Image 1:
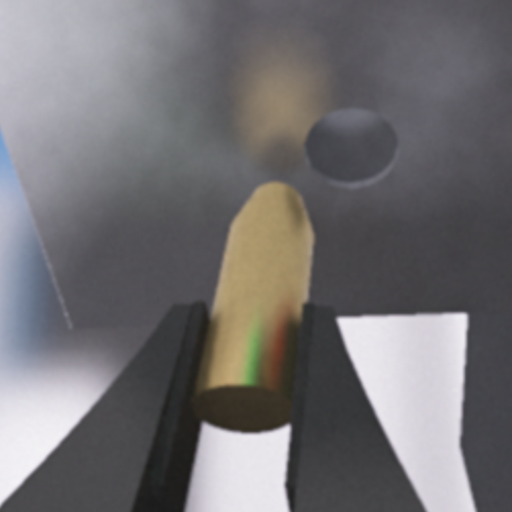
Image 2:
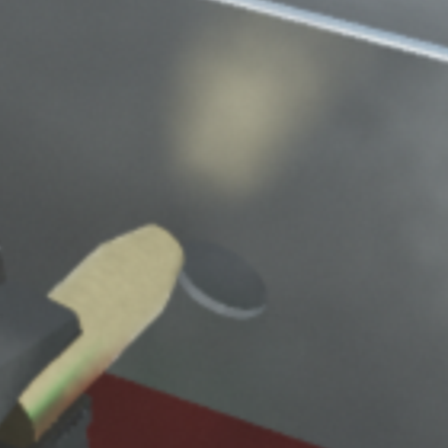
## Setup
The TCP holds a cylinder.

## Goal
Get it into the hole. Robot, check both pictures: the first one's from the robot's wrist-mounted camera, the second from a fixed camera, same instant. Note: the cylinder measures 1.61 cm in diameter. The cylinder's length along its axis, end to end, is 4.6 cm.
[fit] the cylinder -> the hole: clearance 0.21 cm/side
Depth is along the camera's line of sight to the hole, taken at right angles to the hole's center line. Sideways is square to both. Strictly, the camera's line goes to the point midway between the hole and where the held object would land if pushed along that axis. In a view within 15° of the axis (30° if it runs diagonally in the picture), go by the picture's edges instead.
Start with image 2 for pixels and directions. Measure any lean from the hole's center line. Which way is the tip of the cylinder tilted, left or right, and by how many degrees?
Right, 9 degrees
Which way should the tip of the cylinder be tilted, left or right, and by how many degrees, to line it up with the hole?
Left, 9 degrees
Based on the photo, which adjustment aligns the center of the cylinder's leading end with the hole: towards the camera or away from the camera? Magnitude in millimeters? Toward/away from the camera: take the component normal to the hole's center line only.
away, 11 mm
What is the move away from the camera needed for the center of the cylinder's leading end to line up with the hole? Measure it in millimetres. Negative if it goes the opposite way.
11
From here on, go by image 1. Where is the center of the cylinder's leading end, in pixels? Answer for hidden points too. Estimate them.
(277, 200)
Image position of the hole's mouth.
(351, 149)
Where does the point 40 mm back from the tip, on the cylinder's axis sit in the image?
(249, 376)
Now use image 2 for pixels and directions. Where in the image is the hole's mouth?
(219, 280)
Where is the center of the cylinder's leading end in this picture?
(161, 247)
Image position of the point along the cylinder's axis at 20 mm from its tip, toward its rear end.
(94, 314)
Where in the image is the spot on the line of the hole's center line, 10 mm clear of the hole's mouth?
(195, 316)
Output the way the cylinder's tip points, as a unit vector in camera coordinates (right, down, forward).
[0.54, -0.53, 0.66]
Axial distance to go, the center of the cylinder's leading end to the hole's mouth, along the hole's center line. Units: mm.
9 mm
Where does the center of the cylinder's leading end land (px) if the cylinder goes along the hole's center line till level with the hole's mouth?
(184, 214)
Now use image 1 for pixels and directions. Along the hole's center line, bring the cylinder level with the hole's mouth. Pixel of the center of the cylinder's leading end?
(280, 175)
